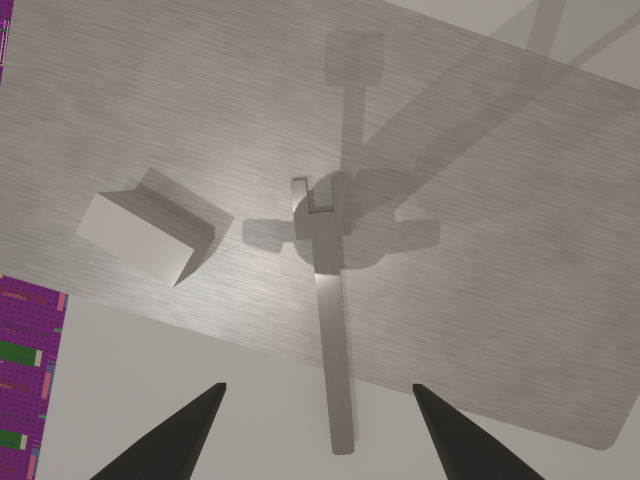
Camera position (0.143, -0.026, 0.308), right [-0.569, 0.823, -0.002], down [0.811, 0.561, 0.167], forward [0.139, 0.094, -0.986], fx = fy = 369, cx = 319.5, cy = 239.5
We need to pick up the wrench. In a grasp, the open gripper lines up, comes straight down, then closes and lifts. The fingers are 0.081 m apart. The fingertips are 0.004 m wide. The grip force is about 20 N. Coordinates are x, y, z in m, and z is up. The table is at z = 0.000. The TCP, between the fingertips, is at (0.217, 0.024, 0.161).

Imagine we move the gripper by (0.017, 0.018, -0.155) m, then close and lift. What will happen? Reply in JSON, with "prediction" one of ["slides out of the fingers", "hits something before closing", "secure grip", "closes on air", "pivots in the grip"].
{"prediction": "secure grip"}
